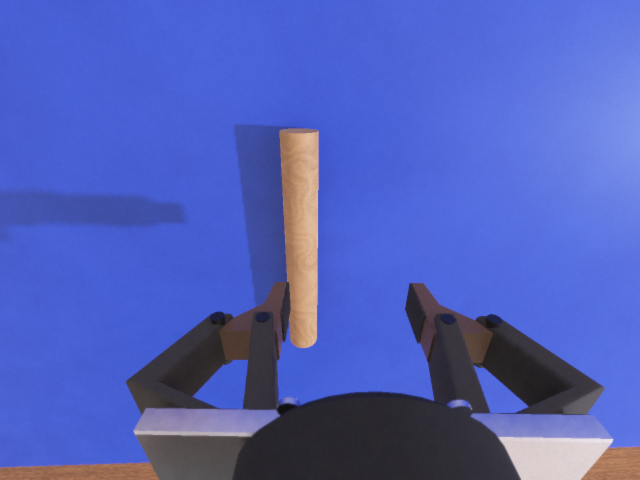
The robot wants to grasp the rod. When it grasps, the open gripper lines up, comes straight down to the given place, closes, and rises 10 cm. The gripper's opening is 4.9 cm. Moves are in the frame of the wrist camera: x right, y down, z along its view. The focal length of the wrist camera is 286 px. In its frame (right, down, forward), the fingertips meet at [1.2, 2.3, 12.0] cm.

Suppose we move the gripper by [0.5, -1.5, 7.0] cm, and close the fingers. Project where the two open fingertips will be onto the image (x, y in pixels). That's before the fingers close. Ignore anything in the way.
[309, 251] and [382, 252]

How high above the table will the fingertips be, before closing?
0.8 cm

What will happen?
A finger hits the rod on the way in.

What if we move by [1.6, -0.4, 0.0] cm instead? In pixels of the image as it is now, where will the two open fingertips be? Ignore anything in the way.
[328, 284] and [445, 285]

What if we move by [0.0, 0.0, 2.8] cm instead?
[296, 285] and [390, 286]

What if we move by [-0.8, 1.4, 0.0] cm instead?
[270, 329] and [387, 330]
